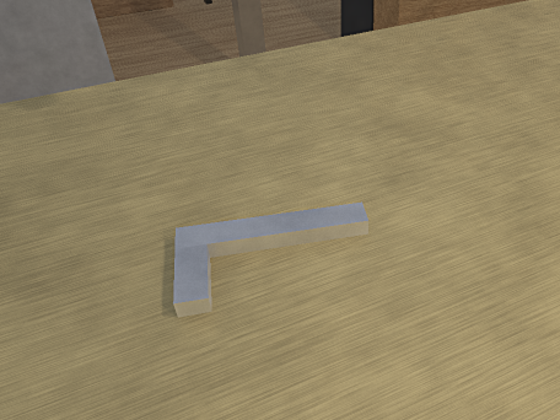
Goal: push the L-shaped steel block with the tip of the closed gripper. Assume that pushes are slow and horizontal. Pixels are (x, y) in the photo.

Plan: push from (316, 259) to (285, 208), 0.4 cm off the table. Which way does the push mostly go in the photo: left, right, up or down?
up

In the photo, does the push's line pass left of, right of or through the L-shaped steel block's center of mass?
Right of it

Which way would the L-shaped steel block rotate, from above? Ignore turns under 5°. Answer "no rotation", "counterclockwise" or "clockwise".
counterclockwise
